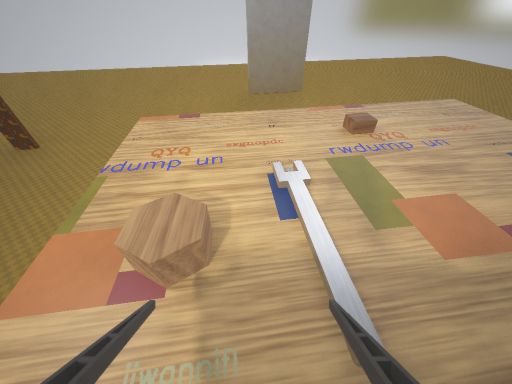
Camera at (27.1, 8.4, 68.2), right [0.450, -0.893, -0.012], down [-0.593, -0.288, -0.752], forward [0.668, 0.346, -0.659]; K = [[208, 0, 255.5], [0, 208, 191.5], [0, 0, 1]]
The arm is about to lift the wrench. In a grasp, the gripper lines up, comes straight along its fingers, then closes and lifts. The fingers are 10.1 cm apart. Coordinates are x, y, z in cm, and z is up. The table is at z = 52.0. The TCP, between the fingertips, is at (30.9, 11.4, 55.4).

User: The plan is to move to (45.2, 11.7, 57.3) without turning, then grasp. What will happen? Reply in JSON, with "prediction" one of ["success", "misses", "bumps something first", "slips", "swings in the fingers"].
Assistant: {"prediction": "misses"}

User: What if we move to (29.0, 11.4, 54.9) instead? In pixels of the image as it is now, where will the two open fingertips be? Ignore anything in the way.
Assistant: (130, 341) and (319, 341)
